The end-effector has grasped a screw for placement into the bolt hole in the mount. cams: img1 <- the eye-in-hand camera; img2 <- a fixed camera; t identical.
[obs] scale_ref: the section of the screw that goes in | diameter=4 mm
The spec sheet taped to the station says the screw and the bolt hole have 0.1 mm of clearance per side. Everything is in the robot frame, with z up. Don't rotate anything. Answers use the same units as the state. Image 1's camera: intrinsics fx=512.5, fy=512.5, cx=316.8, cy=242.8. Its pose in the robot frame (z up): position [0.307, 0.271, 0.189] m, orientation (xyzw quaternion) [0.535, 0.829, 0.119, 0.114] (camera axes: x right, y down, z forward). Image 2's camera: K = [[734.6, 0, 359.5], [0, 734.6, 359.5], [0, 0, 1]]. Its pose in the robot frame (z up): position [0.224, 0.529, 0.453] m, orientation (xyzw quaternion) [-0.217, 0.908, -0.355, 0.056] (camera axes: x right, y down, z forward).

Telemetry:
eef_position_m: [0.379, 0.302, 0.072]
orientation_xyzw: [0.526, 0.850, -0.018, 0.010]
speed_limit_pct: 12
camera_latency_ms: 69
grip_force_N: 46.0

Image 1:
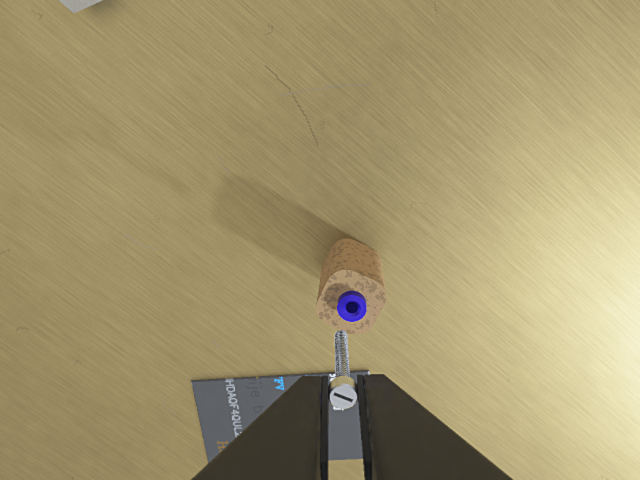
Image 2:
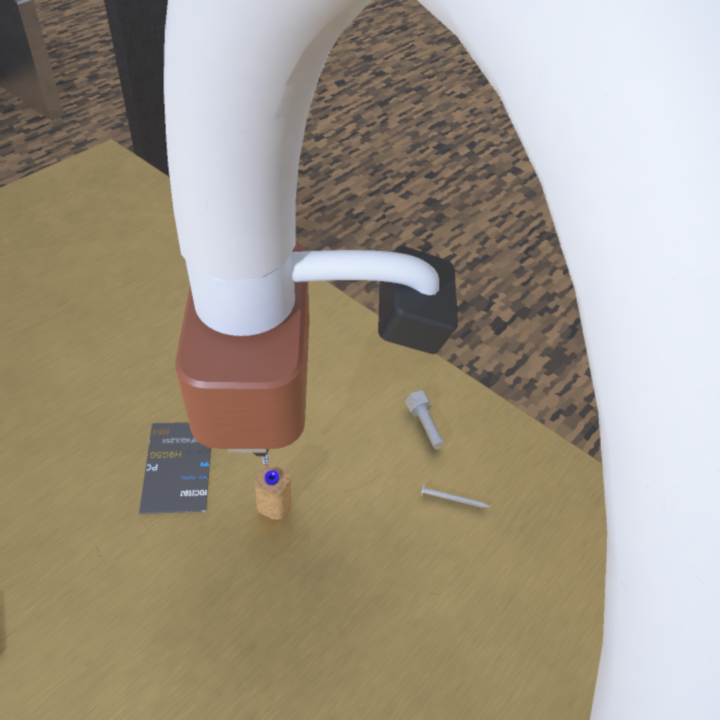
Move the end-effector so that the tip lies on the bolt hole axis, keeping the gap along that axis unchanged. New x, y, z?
[0.374, 0.304, 0.072]
